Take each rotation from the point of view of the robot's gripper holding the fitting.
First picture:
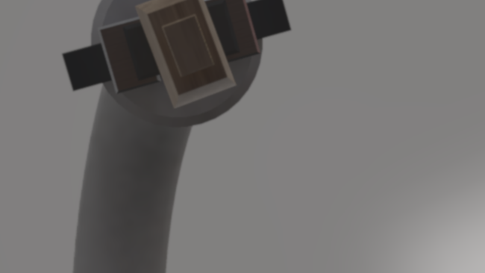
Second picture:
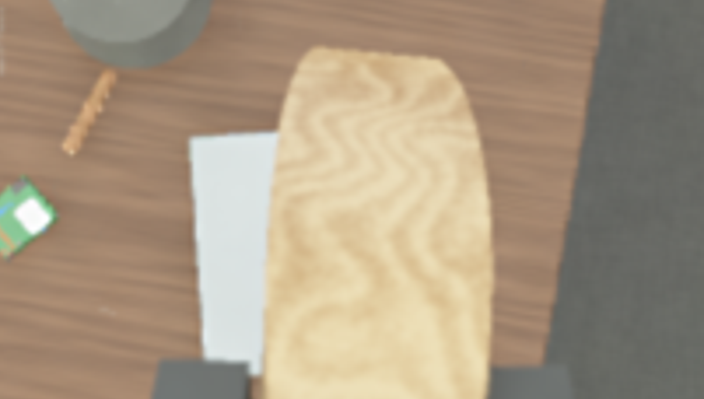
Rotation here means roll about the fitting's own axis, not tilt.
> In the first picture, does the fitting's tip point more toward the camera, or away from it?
toward
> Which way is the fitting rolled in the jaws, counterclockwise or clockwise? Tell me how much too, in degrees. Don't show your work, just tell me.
clockwise, 5°
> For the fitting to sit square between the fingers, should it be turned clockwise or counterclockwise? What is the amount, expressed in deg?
counterclockwise, 5°
